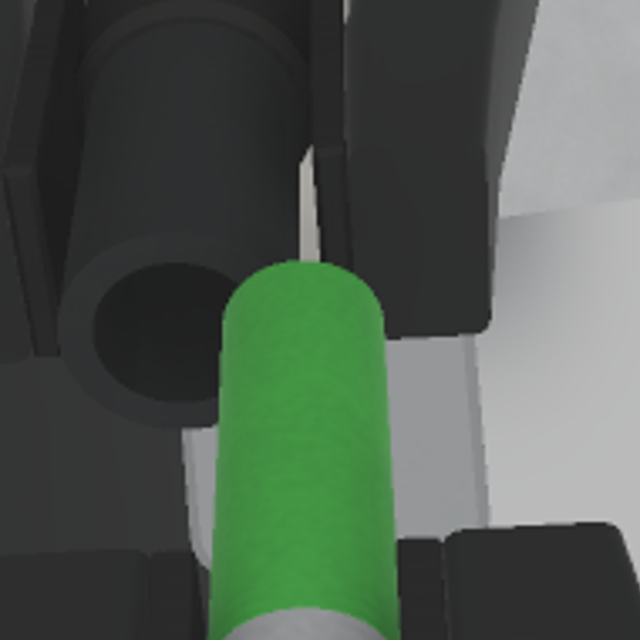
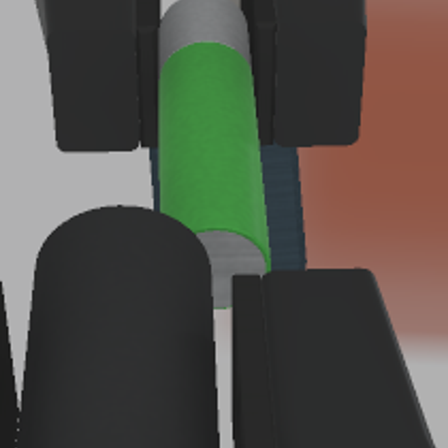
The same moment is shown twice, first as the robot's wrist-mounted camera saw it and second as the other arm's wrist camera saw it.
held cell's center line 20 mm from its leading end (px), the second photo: x=209, y=147
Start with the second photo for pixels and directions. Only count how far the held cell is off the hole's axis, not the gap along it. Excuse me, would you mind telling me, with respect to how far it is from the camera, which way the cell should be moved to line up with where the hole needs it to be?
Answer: Nearer the camera
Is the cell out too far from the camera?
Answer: Yes
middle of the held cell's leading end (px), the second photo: x=215, y=271
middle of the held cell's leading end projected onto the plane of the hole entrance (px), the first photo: x=303, y=300
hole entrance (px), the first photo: x=178, y=334
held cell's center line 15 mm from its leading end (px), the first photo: x=304, y=468
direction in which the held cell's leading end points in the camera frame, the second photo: [-0.02, 0.62, -0.79]
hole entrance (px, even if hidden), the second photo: x=123, y=274
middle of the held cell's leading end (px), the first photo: x=303, y=324
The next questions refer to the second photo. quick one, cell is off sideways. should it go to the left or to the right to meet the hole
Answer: to the left
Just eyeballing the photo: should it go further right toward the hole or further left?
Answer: It should go further left.
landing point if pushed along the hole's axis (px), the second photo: x=216, y=289
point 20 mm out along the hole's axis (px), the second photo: x=126, y=148
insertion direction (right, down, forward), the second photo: [-0.02, 0.62, -0.79]
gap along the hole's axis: 2.7 mm
